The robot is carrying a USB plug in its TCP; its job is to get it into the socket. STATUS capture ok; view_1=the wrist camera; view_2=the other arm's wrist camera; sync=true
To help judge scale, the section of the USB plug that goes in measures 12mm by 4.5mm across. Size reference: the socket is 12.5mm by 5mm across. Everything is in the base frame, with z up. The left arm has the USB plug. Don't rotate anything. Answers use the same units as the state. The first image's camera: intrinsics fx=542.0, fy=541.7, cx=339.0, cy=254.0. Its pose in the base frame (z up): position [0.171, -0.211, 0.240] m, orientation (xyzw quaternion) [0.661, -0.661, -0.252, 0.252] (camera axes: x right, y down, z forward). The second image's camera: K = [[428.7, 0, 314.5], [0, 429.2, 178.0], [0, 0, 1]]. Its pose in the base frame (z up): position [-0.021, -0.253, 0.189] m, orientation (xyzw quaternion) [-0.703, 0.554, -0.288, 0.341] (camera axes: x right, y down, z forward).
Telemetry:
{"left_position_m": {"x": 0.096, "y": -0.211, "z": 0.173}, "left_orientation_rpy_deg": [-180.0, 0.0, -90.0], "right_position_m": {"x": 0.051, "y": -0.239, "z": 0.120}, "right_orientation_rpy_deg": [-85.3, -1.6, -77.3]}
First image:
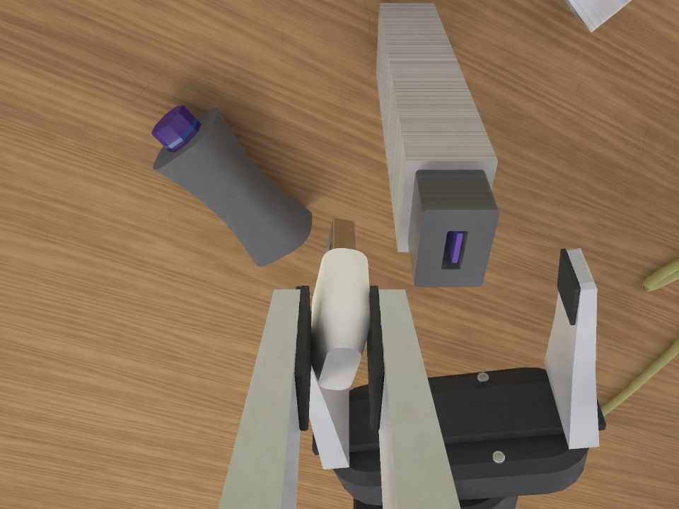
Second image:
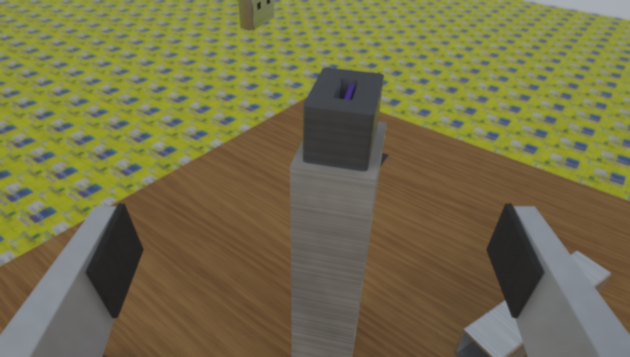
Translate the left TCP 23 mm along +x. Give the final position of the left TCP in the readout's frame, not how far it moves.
{"x": 0.119, "y": -0.211, "z": 0.173}
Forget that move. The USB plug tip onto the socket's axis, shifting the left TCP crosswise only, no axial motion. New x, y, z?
{"x": 0.083, "y": -0.239, "z": 0.173}
